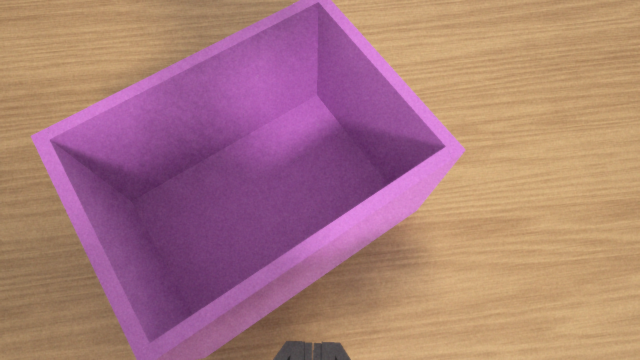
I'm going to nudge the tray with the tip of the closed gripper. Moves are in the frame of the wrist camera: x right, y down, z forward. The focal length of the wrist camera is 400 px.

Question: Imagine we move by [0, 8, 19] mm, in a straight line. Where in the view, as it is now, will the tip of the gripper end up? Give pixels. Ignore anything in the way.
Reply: [312, 350]

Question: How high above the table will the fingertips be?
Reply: 22 mm

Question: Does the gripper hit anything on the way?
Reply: No
